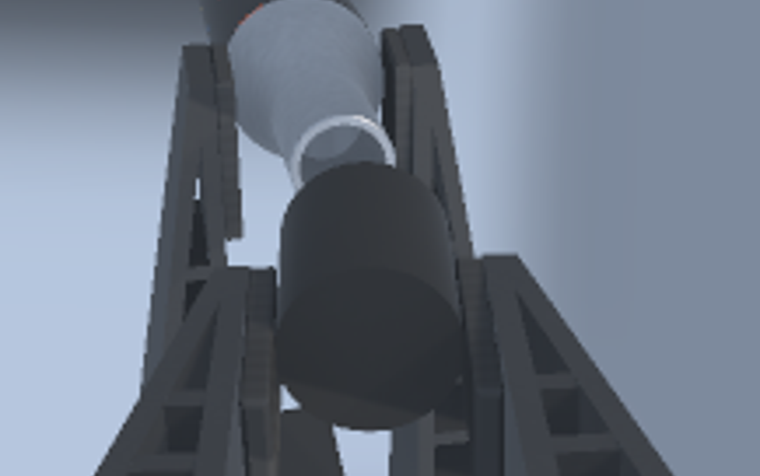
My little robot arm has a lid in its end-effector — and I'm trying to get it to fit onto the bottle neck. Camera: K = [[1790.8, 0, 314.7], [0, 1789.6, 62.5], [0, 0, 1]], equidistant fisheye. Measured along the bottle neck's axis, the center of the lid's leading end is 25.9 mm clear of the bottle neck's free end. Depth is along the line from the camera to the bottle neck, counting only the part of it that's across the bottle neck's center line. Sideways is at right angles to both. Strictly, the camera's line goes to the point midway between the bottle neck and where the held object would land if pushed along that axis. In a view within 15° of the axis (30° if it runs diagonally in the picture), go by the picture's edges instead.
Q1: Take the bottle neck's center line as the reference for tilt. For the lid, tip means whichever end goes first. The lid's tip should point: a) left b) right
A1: a
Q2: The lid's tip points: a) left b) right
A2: b
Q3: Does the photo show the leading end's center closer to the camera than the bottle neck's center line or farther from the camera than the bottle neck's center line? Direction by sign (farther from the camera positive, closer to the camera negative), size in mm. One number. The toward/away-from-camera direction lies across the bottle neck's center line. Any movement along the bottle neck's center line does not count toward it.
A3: -2
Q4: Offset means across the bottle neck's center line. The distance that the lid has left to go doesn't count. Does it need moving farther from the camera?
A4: Yes.
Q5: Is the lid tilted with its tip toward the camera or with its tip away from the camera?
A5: It's tilted 2° with its tip toward the camera.
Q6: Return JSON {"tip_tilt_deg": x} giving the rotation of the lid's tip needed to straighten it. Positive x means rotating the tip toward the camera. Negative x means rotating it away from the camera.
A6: {"tip_tilt_deg": -2}
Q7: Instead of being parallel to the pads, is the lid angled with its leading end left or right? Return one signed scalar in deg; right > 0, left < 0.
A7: 0
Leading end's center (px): (364, 237)
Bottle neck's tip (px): (343, 166)
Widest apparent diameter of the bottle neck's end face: 108 px
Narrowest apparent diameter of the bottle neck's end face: 100 px
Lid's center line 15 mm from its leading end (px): (368, 313)
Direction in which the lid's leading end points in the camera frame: [0.00, -0.36, 0.93]
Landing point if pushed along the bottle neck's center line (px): (328, 152)
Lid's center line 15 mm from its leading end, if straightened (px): (390, 298)
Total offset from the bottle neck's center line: 2 mm
